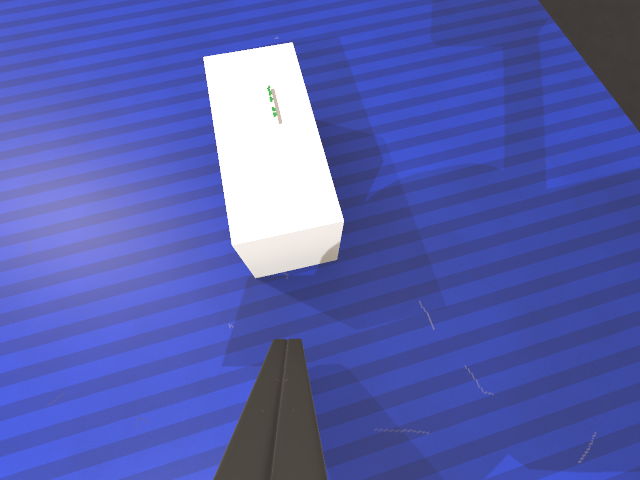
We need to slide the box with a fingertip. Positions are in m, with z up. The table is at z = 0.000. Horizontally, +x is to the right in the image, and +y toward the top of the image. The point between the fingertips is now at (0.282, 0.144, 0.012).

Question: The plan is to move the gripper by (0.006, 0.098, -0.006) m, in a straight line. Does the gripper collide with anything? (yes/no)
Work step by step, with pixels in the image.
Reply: Path of the gripper's tip: (288, 350) to (308, 146)
Height above the table: 0.012 m to 0.006 m
After 0.031 m, a finger hits the box at (283, 260).
Answer: yes
